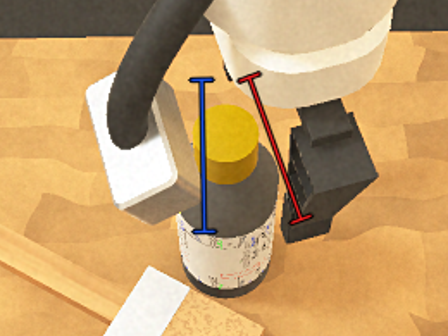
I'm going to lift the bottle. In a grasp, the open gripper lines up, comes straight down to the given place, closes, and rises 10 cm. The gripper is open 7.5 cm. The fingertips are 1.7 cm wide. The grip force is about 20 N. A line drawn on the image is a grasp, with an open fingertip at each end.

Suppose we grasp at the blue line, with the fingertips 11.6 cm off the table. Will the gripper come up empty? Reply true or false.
false
